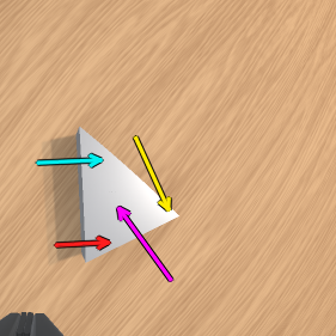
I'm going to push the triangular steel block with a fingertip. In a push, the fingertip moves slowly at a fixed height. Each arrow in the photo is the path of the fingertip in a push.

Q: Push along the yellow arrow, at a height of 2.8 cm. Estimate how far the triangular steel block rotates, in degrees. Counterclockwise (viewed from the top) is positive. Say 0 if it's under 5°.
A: -12
